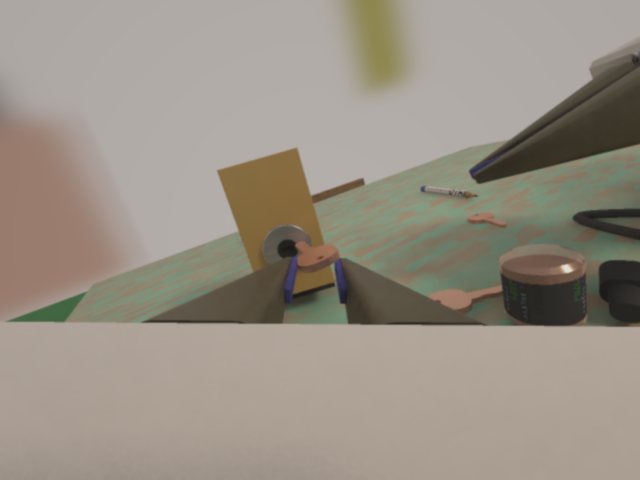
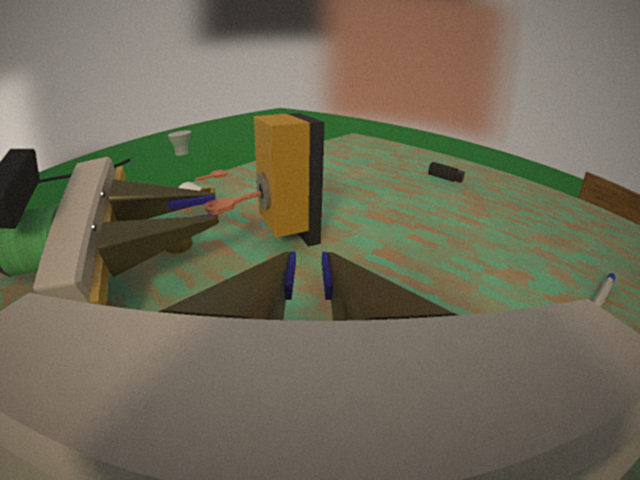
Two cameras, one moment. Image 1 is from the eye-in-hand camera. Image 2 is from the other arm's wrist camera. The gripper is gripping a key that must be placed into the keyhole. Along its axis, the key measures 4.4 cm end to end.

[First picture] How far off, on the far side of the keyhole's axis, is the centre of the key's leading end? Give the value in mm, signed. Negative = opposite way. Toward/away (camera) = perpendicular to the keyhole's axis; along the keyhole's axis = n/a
-3.9

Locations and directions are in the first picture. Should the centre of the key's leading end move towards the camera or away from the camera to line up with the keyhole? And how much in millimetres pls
Away, 3.9 mm
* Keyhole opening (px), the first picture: [287, 249]
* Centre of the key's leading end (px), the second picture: [260, 193]
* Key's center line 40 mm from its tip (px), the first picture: [321, 261]

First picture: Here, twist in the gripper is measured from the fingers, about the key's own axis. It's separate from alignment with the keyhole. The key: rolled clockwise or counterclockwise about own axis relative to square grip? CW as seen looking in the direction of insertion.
Counterclockwise
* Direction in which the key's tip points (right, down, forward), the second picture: [0.79, -0.31, 0.53]

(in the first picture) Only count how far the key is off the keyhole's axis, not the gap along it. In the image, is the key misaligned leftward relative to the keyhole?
No
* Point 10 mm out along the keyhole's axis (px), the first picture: [287, 254]
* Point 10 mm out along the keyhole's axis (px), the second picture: [248, 193]
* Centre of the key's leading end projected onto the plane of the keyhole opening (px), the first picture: [299, 243]

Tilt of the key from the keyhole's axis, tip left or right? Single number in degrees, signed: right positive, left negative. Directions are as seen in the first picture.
-13
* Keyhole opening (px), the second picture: [261, 191]
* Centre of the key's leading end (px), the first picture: [299, 244]

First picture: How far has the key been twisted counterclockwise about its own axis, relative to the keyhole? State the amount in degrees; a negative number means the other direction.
5

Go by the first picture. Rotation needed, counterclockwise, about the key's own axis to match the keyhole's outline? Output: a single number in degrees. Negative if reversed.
-5
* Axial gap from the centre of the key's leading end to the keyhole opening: 2.4 mm

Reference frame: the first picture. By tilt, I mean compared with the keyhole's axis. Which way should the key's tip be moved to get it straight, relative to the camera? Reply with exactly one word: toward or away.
toward
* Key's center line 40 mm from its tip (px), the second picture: [211, 208]
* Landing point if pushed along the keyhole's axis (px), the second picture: [263, 192]

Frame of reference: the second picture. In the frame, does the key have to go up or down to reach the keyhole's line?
It has to go up in the frame.

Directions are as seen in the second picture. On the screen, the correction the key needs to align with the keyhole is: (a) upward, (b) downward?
(a) upward
